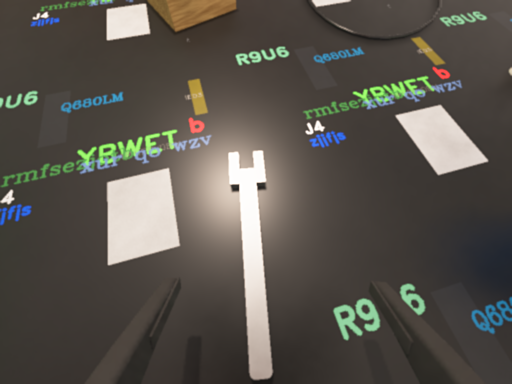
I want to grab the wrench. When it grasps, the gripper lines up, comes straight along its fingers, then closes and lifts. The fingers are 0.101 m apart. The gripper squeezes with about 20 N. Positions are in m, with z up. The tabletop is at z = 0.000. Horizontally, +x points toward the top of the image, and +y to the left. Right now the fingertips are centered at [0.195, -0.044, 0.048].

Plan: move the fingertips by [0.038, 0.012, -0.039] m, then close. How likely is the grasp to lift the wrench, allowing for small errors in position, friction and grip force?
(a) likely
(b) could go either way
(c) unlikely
b
